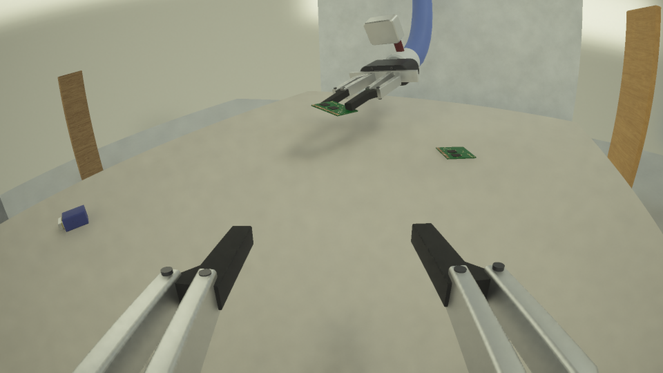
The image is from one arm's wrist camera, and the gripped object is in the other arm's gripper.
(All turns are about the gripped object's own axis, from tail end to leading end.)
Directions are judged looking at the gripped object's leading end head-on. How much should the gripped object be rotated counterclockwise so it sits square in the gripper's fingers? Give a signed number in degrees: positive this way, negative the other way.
+16.7
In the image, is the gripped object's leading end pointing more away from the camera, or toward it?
Toward
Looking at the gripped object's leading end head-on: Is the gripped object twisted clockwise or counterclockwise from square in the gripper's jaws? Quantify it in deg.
Clockwise, 16.7°
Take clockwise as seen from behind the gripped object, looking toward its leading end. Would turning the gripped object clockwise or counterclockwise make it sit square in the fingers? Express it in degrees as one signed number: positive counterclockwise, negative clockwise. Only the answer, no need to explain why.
-16.7
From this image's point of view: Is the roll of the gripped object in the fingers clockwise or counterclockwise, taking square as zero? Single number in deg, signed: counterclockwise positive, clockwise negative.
-16.7
